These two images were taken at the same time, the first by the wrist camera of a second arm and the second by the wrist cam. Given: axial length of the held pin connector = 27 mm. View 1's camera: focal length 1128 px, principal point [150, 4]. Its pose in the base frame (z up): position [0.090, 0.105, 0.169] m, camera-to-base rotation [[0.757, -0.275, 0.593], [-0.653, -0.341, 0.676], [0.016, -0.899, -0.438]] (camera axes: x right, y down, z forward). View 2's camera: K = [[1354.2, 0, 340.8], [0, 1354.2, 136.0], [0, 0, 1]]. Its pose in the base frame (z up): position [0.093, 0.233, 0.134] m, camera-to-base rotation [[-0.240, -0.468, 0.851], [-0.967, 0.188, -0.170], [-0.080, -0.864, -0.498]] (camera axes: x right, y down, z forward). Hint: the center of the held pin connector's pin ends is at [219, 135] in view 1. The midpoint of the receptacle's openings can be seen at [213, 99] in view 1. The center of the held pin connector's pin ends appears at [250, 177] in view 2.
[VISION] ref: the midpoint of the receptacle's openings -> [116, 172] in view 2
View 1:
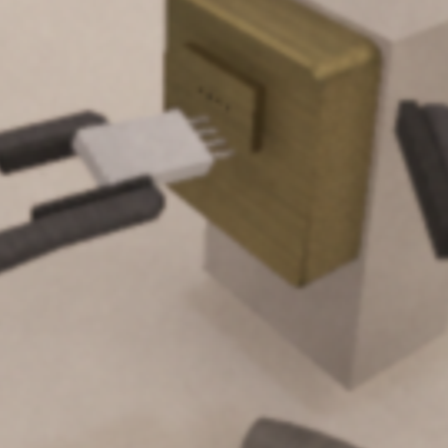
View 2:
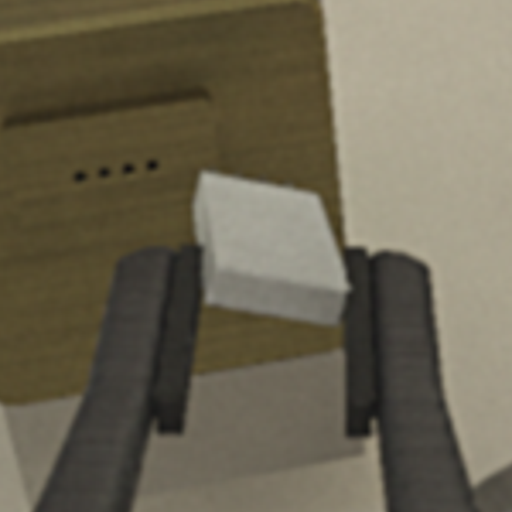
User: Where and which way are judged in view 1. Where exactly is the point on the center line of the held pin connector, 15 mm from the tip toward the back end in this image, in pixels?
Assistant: [149, 151]
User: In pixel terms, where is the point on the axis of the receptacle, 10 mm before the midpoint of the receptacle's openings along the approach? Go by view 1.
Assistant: [170, 115]
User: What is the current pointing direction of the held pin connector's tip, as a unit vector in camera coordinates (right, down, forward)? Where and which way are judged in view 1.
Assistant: [0.79, -0.10, 0.60]
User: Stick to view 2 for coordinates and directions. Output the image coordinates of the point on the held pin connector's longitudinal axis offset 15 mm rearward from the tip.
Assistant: [264, 238]
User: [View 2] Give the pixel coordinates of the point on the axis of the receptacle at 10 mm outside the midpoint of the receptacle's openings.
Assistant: [119, 223]
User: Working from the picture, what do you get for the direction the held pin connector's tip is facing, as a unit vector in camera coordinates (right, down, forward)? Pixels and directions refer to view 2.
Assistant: [-0.15, -0.33, 0.93]
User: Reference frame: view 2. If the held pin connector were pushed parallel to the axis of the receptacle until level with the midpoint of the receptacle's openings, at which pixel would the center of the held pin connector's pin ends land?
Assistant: [239, 130]
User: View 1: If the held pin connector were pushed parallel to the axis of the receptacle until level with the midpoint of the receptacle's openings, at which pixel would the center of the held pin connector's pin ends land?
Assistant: [262, 117]
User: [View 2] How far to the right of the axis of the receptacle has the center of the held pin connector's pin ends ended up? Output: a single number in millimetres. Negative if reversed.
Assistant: 13.2
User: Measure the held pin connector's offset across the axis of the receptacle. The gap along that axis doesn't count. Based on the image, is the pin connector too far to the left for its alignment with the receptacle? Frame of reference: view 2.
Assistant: No
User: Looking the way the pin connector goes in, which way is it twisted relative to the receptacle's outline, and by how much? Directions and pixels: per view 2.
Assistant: Clockwise, 21°
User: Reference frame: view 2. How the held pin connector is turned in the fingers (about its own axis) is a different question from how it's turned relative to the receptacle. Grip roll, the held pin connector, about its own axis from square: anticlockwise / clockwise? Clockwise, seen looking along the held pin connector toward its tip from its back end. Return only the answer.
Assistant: clockwise
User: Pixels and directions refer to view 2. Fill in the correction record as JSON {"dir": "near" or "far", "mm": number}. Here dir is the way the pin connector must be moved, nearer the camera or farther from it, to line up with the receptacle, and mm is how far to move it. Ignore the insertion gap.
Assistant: {"dir": "far", "mm": 3.0}
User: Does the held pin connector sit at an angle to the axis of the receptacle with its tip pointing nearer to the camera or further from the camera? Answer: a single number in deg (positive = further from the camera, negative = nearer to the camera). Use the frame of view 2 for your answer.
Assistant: 9
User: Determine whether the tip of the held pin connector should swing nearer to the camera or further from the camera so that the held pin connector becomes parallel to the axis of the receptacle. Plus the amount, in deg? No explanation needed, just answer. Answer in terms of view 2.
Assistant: 9° nearer
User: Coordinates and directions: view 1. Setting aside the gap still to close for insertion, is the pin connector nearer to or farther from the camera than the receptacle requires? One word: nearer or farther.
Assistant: nearer
